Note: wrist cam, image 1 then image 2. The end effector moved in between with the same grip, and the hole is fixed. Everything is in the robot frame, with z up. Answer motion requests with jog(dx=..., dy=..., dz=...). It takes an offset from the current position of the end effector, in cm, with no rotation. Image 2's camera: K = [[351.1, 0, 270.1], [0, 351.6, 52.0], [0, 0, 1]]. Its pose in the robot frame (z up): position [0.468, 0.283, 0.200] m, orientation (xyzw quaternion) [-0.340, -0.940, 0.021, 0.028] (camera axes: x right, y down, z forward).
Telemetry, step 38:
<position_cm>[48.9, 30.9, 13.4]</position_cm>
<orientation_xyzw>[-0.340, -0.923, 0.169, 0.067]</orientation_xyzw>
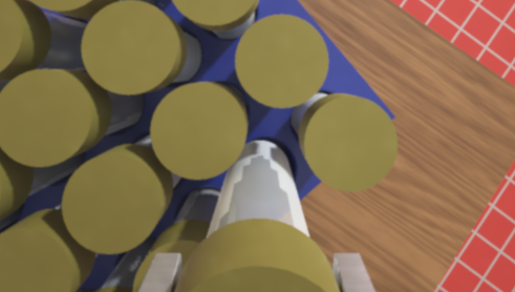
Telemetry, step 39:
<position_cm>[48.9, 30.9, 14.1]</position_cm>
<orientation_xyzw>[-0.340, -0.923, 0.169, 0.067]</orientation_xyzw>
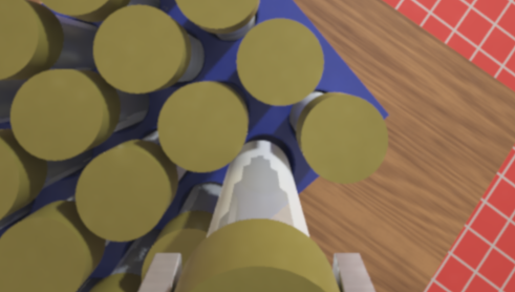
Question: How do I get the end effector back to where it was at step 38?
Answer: jog(dx=0.0, dy=0.0, dz=-0.7)

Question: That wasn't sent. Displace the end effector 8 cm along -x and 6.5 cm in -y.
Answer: jog(dx=-8.0, dy=-6.5, dz=0.0)
